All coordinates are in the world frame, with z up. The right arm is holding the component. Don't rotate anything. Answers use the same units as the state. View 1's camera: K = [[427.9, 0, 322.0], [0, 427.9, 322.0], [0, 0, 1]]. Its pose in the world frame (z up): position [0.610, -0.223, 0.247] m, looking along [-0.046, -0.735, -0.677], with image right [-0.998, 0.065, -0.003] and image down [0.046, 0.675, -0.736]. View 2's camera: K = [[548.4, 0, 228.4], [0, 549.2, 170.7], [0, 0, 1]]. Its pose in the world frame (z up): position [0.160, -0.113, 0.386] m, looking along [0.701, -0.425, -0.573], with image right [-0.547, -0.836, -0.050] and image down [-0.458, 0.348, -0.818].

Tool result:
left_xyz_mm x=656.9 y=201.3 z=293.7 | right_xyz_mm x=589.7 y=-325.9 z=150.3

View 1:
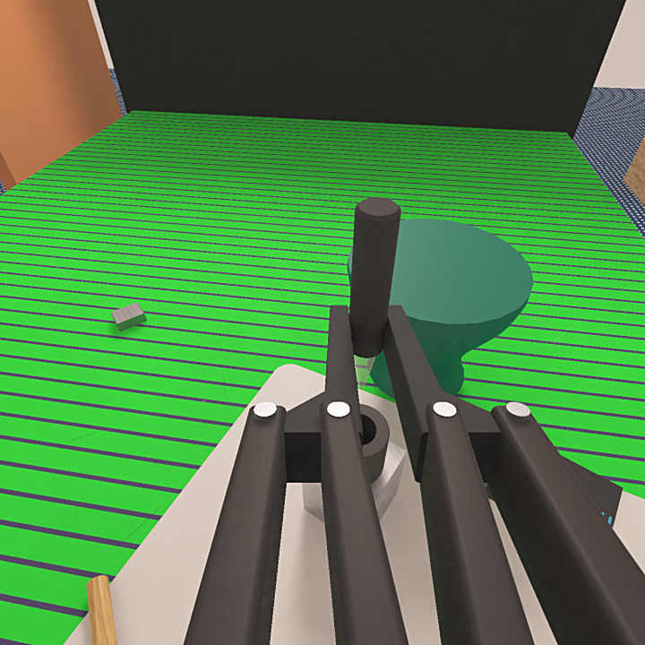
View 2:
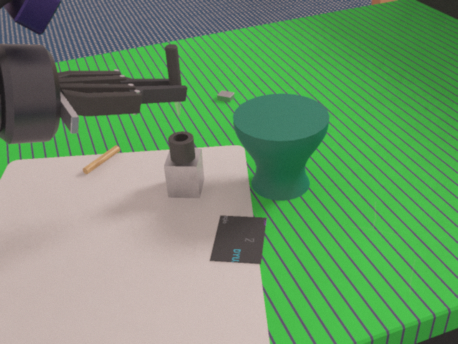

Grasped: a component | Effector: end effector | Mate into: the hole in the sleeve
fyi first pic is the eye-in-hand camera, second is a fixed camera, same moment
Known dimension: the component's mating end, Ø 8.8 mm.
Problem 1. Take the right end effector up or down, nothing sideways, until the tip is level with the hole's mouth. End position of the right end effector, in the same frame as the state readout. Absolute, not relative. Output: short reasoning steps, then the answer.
Now at x=589.7 y=-325.9 z=150.3
Move by x=0.0 y=0.0 z=-25.3
x: 589.7 + 0.0 = 589.7
y: -325.9 + 0.0 = -325.9
z: 150.3 - 25.3 = 125.0
Answer: x=589.7 y=-325.9 z=125.0
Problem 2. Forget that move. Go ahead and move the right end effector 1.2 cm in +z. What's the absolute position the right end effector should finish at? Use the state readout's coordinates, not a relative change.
x=589.7 y=-325.9 z=162.3
